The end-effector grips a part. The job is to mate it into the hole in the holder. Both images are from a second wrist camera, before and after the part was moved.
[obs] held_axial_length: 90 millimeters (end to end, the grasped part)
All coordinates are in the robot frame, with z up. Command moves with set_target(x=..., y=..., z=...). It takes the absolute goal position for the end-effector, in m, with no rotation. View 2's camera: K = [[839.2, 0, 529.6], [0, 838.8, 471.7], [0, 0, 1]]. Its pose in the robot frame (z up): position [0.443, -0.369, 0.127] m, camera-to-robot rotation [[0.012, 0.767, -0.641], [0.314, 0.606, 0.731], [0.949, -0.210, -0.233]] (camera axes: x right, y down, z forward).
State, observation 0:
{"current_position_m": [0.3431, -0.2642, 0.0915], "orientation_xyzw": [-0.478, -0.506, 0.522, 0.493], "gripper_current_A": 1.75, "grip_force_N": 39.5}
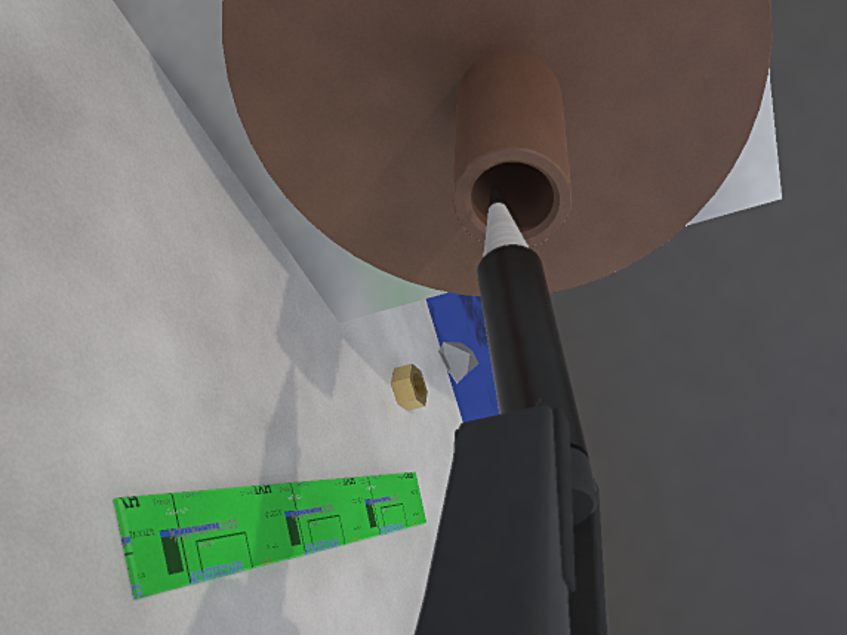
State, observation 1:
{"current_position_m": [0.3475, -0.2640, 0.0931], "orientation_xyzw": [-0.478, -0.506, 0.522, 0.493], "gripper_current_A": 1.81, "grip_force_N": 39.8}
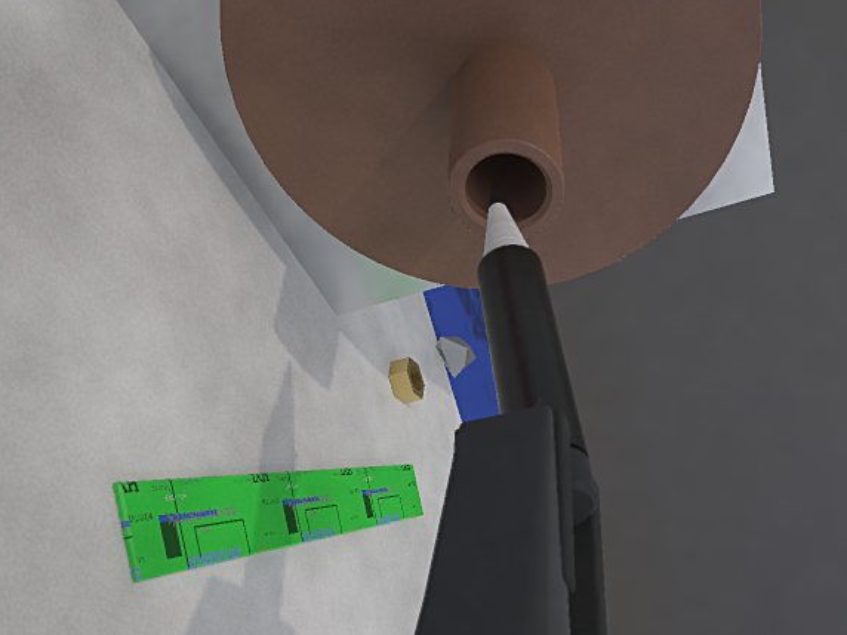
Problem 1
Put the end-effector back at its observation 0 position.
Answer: set_target(x=0.3431, y=-0.2642, z=0.0915)
